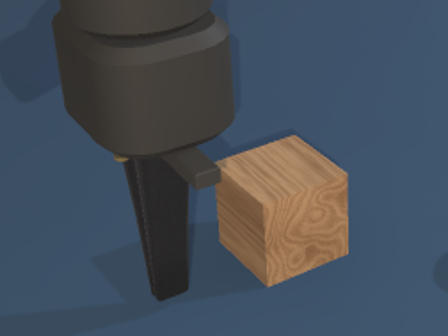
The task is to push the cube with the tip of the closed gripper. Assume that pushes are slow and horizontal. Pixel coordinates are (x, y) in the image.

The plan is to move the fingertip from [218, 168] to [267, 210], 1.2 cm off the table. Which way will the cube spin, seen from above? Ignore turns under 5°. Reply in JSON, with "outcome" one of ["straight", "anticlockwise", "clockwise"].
{"outcome": "straight"}
